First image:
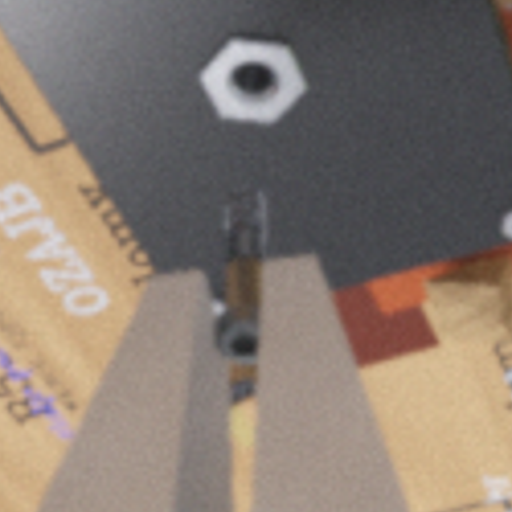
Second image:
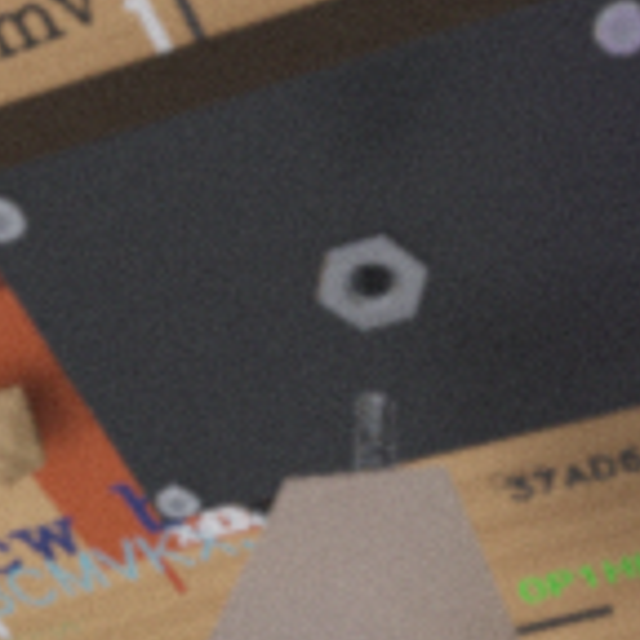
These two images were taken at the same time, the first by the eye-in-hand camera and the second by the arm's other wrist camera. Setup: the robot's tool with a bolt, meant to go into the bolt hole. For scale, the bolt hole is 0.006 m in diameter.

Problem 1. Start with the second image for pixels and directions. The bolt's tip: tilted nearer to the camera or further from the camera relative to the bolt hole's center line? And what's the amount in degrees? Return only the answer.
0°
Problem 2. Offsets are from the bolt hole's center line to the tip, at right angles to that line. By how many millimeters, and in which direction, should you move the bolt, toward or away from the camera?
1.0 mm away from the camera
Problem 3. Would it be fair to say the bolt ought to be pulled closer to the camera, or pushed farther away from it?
pushed
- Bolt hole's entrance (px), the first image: (253, 83)
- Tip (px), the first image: (246, 199)
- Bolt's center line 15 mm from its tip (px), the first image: (246, 278)
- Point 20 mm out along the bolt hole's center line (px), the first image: (253, 172)
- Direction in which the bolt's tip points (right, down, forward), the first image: [0.00, -0.74, 0.67]
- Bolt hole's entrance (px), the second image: (372, 286)
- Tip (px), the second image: (374, 406)
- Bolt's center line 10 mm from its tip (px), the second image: (374, 462)
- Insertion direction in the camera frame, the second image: [0.00, -0.74, 0.67]
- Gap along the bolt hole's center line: 25.8 mm
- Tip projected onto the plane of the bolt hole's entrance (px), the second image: (374, 280)
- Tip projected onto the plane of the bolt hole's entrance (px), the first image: (246, 82)
